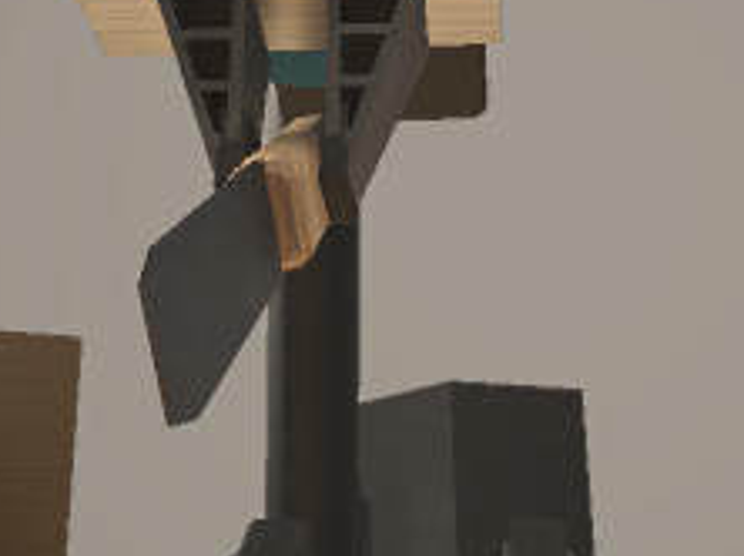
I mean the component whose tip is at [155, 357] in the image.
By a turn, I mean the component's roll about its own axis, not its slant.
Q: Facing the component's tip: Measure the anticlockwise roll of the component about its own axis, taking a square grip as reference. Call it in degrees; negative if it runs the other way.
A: 6
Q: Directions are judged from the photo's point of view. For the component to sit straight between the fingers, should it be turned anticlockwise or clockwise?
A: Clockwise
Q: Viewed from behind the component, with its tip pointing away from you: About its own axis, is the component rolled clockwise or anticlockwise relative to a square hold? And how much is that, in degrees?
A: 6° clockwise
